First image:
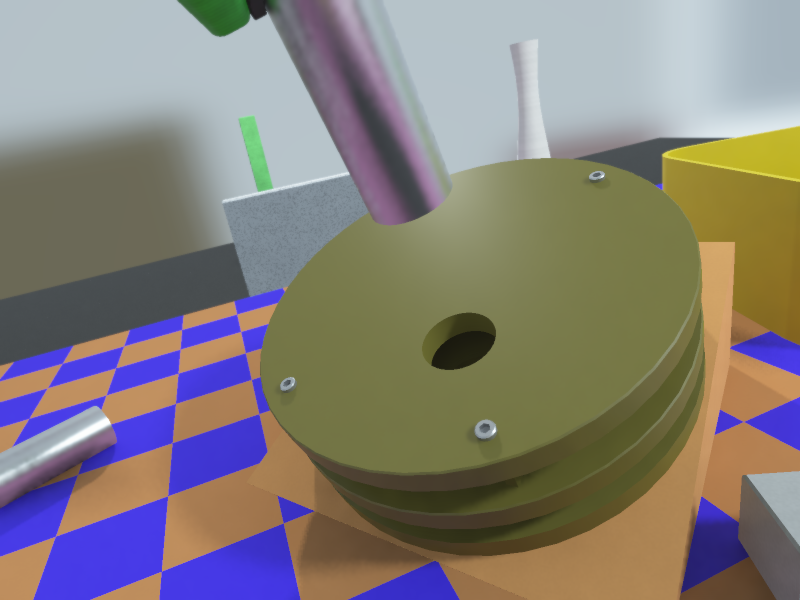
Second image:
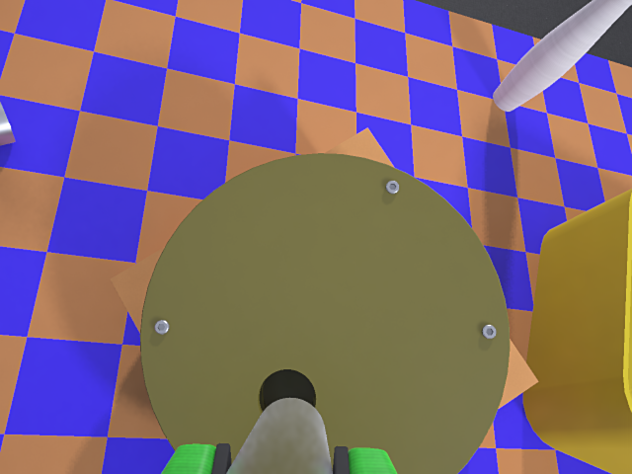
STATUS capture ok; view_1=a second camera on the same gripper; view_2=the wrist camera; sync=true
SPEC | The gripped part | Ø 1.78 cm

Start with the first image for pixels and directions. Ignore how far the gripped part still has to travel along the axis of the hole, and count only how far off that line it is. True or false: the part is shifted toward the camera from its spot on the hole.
True
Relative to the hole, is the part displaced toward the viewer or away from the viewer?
Toward the viewer
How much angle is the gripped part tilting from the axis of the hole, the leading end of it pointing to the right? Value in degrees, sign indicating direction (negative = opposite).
+1
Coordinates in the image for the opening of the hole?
[458, 340]
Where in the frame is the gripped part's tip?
[410, 198]
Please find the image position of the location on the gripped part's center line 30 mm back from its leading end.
[345, 51]
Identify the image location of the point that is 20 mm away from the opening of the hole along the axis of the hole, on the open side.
[432, 282]
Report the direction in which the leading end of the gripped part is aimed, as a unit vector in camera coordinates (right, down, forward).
[0.38, 0.71, 0.59]
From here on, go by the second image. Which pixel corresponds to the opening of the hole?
[286, 399]
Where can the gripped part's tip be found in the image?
[290, 434]
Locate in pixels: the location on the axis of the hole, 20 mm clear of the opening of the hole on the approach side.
[284, 408]
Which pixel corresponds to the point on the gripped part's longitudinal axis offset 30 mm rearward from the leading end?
[285, 463]
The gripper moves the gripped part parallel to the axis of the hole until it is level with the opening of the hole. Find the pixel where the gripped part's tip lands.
[293, 409]
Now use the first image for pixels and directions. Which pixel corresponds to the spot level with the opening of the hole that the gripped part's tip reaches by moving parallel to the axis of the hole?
[471, 340]
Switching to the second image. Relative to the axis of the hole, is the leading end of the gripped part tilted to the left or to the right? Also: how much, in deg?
right, 1 degree
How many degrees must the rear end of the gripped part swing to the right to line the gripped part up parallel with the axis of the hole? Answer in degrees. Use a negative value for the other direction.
+1
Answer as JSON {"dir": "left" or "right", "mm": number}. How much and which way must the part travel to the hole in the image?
{"dir": "left", "mm": 2}
